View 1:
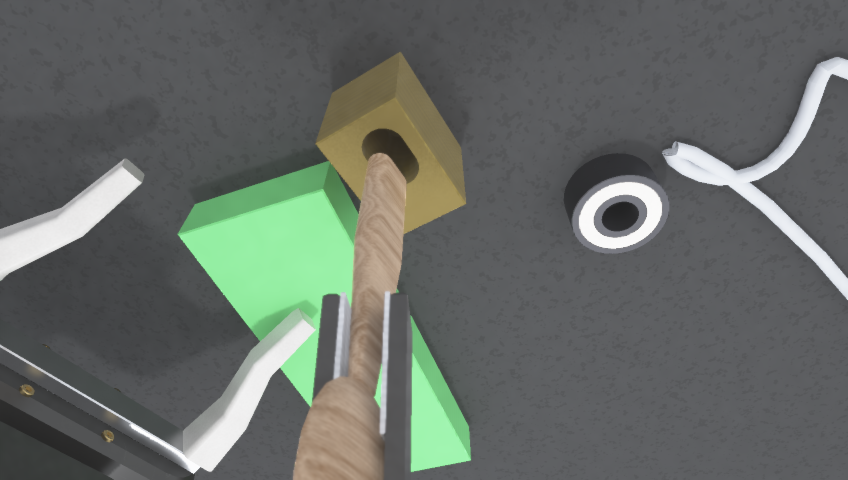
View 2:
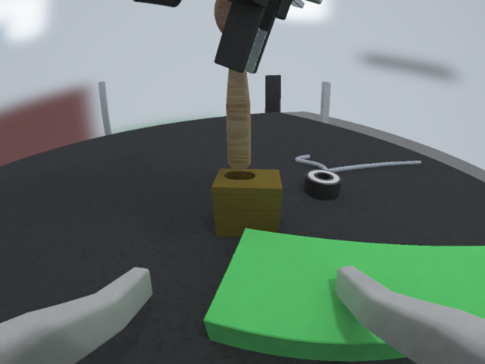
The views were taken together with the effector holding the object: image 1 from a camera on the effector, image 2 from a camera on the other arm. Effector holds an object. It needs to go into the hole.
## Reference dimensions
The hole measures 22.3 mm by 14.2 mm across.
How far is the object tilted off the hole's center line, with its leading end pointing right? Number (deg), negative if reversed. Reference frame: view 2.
0
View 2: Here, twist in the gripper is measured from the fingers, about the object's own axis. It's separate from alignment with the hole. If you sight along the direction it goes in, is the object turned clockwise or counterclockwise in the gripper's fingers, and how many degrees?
Counterclockwise, 29 degrees
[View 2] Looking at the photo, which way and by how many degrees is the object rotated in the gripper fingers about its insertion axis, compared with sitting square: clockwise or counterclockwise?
counterclockwise, 29°
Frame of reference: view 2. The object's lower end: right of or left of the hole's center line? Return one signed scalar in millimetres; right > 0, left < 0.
-0.1
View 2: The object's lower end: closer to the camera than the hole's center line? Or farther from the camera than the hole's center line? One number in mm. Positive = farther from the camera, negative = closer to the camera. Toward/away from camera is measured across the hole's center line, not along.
-0.6
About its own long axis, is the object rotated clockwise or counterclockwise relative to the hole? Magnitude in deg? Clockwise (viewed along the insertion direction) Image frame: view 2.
0°
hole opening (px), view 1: (390, 158)
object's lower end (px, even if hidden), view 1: (388, 167)
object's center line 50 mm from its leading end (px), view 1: (376, 268)
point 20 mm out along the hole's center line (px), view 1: (387, 191)
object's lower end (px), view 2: (239, 168)
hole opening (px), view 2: (239, 175)
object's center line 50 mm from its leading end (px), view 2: (237, 95)
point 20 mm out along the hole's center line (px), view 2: (239, 148)
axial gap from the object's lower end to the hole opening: 5.5 mm
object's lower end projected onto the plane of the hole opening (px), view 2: (239, 175)
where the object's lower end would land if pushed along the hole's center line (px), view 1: (389, 158)
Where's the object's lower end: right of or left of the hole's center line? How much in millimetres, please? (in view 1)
left, 0.5 mm
